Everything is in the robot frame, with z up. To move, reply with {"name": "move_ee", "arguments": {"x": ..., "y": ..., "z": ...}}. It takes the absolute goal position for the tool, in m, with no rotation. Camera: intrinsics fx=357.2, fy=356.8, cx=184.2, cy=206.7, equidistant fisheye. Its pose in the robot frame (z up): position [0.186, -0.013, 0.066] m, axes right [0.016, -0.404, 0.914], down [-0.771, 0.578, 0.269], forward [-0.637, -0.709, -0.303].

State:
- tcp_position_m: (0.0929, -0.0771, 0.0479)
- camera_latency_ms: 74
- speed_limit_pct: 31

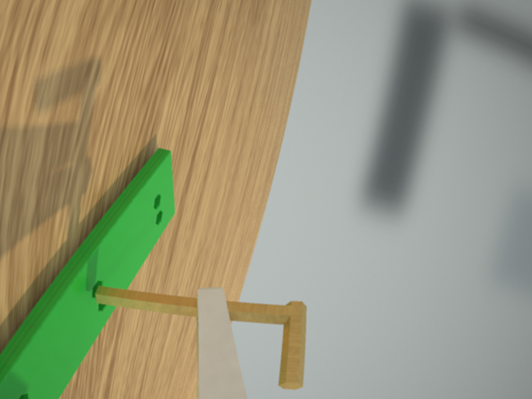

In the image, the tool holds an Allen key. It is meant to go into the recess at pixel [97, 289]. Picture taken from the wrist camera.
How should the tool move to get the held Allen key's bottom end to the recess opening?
{"name": "move_ee", "arguments": {"x": 0.0896, "y": -0.0806, "z": 0.0444}}
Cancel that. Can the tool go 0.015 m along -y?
{"name": "move_ee", "arguments": {"x": 0.0929, "y": -0.0921, "z": 0.0479}}
